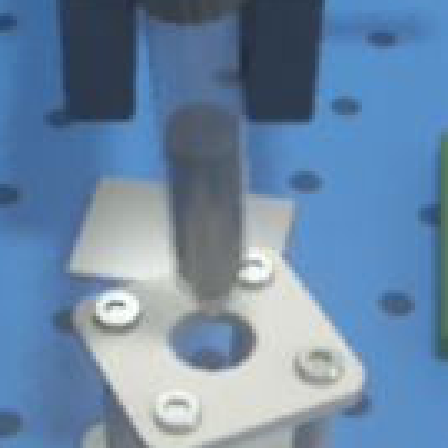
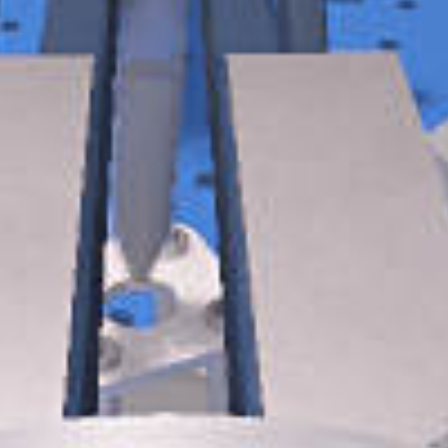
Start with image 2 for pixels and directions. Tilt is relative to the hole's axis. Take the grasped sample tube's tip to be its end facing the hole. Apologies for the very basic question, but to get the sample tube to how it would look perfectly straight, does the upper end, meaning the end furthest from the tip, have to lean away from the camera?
No
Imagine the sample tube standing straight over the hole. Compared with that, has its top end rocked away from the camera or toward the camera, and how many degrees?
Away from the camera, 10 degrees.
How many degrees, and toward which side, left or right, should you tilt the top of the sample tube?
4 degrees, left
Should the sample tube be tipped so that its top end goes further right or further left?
left
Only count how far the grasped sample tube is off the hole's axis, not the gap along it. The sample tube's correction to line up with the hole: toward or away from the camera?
Away
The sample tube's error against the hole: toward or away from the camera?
Toward
